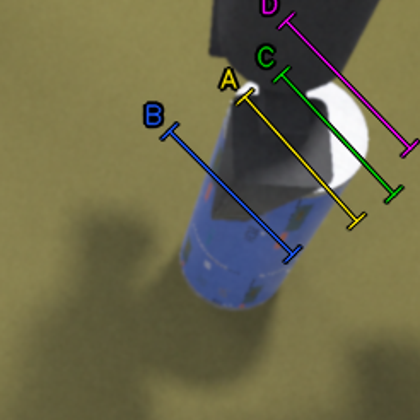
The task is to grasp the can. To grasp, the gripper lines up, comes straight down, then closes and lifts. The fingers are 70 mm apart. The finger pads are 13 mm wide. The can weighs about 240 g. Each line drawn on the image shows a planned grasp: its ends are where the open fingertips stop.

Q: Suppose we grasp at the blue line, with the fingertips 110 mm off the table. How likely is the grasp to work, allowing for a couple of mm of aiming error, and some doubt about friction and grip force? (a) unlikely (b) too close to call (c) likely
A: a
